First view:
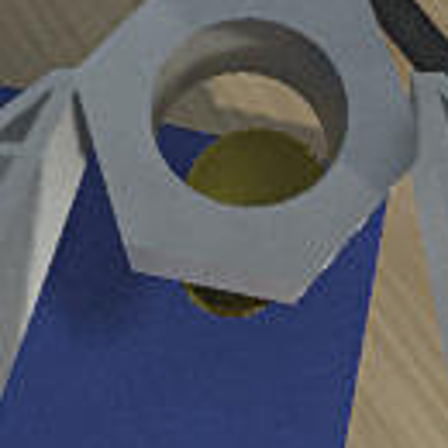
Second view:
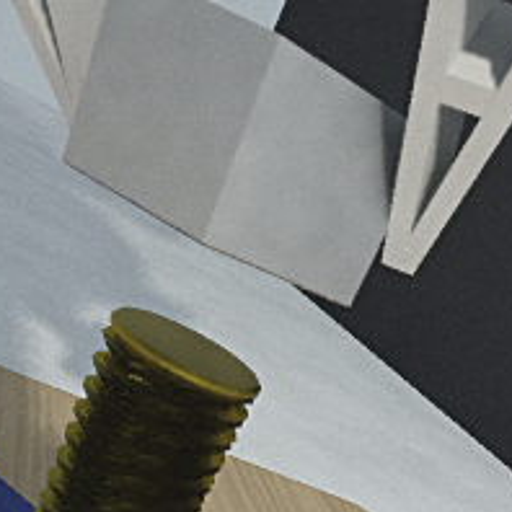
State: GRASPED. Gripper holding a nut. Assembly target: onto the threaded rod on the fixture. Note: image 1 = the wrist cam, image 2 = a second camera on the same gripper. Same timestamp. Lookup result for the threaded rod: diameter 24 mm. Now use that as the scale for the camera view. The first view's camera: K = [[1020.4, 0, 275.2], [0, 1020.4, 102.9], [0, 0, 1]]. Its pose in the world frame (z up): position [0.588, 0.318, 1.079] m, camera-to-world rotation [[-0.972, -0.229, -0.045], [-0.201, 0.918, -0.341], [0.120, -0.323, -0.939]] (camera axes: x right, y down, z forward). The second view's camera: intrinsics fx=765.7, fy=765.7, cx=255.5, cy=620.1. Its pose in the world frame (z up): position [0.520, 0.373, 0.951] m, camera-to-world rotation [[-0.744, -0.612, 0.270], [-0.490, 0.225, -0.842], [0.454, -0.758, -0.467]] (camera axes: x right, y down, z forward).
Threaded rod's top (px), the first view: (259, 197)
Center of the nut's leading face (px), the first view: (242, 154)
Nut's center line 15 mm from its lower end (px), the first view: (247, 122)
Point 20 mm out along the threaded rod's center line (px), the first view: (275, 162)
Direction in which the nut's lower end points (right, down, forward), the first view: [-0.08, 0.31, 0.95]
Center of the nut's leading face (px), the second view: (218, 231)
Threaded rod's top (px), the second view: (190, 346)
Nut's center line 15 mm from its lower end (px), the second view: (264, 111)
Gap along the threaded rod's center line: 14.4 mm
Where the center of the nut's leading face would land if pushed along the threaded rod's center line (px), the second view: (175, 331)
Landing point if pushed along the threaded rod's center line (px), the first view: (233, 179)
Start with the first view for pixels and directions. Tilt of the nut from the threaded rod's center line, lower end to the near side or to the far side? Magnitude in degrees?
Far side, 1.4°
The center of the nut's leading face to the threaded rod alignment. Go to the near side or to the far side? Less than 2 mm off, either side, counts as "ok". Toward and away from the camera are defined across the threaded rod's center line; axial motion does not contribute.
ok
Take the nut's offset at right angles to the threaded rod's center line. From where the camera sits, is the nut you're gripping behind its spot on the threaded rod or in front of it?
Behind
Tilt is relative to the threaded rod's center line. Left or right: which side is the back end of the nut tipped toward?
Left
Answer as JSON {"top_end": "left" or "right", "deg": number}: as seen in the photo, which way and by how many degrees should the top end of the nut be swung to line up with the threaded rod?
{"top_end": "right", "deg": 2.0}
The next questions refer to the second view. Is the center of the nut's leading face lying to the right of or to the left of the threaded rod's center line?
Left
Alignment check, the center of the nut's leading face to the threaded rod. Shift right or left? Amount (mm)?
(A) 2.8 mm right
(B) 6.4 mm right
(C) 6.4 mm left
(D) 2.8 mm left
A
